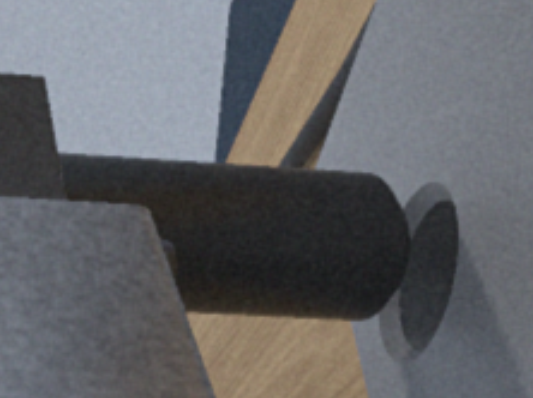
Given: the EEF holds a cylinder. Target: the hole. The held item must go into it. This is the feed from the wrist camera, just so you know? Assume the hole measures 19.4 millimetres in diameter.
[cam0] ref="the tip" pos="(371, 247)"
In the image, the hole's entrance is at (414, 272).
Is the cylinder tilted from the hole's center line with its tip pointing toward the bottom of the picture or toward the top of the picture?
Up
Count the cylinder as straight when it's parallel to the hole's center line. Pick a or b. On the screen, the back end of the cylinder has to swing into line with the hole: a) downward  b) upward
b
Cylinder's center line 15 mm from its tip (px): (259, 241)
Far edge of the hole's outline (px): (387, 267)
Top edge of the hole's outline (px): (429, 197)
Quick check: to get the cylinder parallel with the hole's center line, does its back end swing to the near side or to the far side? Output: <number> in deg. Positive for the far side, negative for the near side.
15
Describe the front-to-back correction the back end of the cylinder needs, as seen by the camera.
Leaning away from the camera
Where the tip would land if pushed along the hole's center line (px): (414, 254)
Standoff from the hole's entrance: 5 mm
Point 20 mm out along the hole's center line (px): (251, 244)
